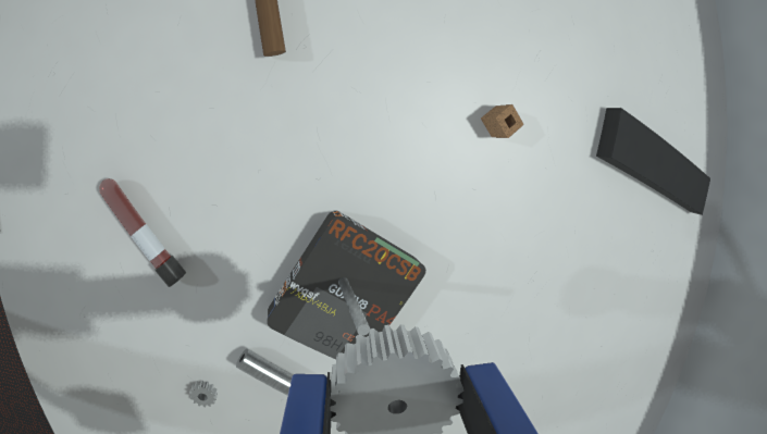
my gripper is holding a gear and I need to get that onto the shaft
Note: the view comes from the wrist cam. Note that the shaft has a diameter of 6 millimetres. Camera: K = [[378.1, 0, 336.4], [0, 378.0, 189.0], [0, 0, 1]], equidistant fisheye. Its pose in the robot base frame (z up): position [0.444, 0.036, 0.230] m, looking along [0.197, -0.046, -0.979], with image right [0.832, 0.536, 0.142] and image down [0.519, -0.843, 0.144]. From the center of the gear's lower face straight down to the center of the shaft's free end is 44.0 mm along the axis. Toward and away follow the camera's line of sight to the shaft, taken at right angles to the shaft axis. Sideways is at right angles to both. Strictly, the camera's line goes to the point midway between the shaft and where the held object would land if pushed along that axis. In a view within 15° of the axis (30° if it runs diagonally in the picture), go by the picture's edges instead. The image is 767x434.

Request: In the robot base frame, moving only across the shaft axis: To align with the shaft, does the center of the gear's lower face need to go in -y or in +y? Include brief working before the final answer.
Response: Move right ≈ -2.6 mm, along [0.58, 0.82, 0.00]
Move away from the camera ≈ 4.0 mm, along [0.82, -0.58, 0.00]
y: -2.6 × 0.82 + 4.0 × -0.58 = -4.5 mm
So: -y

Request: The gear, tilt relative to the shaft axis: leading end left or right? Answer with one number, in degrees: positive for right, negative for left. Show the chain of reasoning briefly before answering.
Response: Leading end at [391, 376]
10 mm back along its center line: [394, 392]
If it were straight, that would be at [399, 392]
The difference has a component of 4.4 px left
At about 2.98 px/mm, that's 4.4 / 2.98 = 1.5 mm
Its rear end leans asin(1.5 / 10) = 9° that way, so its leading end points right
So: +9

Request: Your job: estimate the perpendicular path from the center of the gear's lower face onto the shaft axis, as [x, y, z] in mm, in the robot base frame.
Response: [1.7, -4.5, 0.0]

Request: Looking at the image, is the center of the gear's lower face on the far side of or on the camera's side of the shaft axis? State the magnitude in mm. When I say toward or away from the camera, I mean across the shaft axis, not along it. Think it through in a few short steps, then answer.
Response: Leading end at [391, 376], shaft at [363, 329]
Gap along the axis ≈ 44.0 mm
Pushed straight on, it lands at [366, 321]
Its miss has a component of 7.2 px towards the camera
Scale that way ≈ 1.81 px/mm
Offset = 7.2 / 1.81 = 4.0 mm
So: Camera's side, 4.0 mm

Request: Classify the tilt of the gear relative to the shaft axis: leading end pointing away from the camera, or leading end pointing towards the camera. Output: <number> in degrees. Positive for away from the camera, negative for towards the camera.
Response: +4

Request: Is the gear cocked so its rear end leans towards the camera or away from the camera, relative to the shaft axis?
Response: Towards

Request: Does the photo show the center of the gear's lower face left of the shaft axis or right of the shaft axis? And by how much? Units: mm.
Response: Right, 2.6 mm

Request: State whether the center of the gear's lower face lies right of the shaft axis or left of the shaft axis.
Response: Right

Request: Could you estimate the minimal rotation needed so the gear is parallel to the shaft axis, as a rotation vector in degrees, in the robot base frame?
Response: [-5, 8, 0]

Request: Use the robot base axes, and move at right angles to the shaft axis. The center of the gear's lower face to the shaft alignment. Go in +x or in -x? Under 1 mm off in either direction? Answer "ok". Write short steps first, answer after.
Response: Move right ≈ -2.6 mm, along [0.58, 0.82, 0.00]
Move away from the camera ≈ 4.0 mm, along [0.82, -0.58, 0.00]
x: -2.6 × 0.58 + 4.0 × 0.82 = 1.8 mm
So: +x

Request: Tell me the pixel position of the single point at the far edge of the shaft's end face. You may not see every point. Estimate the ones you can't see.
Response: [365, 334]

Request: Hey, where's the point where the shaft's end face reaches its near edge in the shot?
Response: [361, 325]

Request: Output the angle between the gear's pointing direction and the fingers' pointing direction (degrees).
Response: 0°

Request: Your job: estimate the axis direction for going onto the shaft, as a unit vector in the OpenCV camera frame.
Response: [-0.14, -0.14, 0.98]
